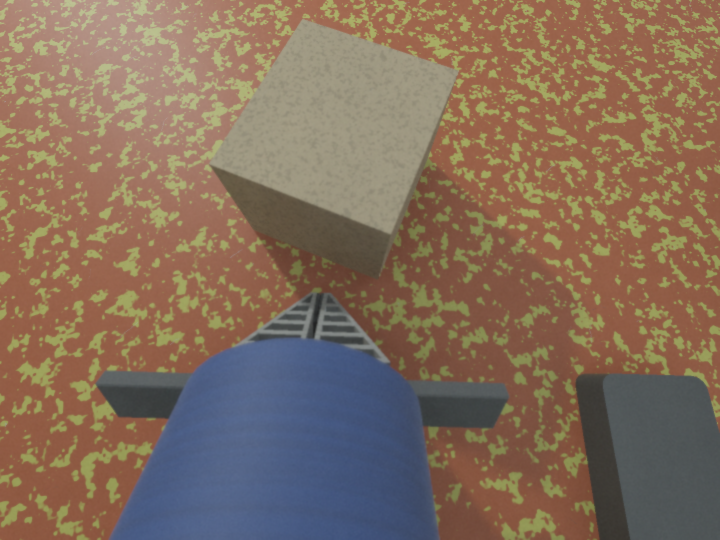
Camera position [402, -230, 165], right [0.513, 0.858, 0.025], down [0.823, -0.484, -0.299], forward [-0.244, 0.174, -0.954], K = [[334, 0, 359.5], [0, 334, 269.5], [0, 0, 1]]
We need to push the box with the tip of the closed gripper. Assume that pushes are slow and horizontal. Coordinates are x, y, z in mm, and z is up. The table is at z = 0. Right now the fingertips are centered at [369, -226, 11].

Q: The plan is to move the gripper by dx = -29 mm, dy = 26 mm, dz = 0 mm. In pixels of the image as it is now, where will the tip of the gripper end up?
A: [338, 229]

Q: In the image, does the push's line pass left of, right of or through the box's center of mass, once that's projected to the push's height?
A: Through it

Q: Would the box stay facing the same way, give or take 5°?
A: Yes
